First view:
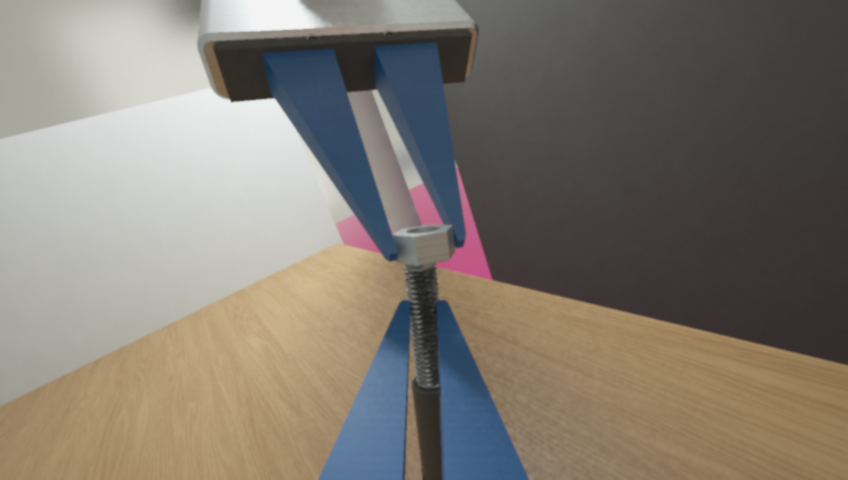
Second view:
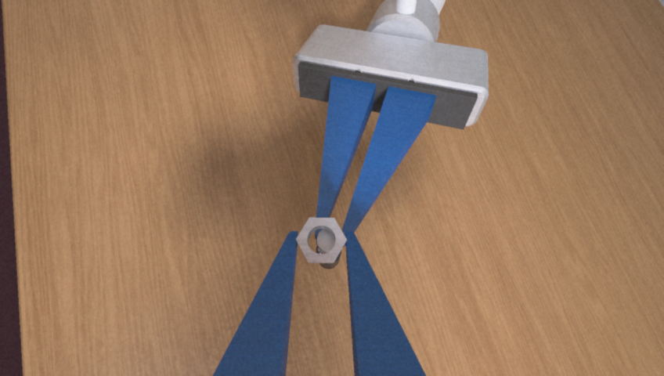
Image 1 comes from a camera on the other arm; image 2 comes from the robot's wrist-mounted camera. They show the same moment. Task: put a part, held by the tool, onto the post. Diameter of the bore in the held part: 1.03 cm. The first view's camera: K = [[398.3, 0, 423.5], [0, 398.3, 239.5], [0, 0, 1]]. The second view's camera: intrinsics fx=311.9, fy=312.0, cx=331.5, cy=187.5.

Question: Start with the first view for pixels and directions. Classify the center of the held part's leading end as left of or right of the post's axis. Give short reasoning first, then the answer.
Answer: Leading end at [426, 257], post at [419, 264]
Gap along the axis ≈ 1.2 mm
Pushed straight on, it lands at [426, 261]
Its miss has a component of 7.5 px right
Scale that way ≈ 3.37 px/mm
Offset = 7.5 / 3.37 = 2.2 mm
Answer: Right

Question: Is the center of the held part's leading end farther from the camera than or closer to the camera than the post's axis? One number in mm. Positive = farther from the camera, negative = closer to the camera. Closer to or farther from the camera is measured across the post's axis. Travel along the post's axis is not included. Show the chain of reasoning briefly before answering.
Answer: Leading end at [426, 257], post at [419, 264]
Gap along the axis ≈ 1.2 mm
Pushed straight on, it lands at [426, 261]
Its miss has a component of 1.5 px farther from the camera
Scale that way ≈ 0.95 px/mm
Offset = 1.5 / 0.95 = 1.6 mm
Answer: 1.6

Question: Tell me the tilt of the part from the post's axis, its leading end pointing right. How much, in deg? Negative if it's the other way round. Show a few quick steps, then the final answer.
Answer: Leading end at [426, 257]
10 mm back along its center line: [422, 224]
If it were straight, that would be at [423, 225]
The difference has a component of 0.6 px left
At about 3.41 px/mm, that's 0.6 / 3.41 = 0.2 mm
Its back end leans asin(0.2 / 10) = 1° that way, so its leading end points right
Answer: 1
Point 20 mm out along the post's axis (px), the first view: [412, 196]
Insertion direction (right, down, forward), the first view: [0.10, 0.97, 0.23]
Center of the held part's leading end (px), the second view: [321, 241]
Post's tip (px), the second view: [328, 239]
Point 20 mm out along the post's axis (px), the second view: [328, 231]
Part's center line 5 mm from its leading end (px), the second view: [321, 240]
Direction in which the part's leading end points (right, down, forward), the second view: [-0.02, 0.27, 0.96]
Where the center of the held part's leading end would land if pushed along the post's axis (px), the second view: [321, 242]
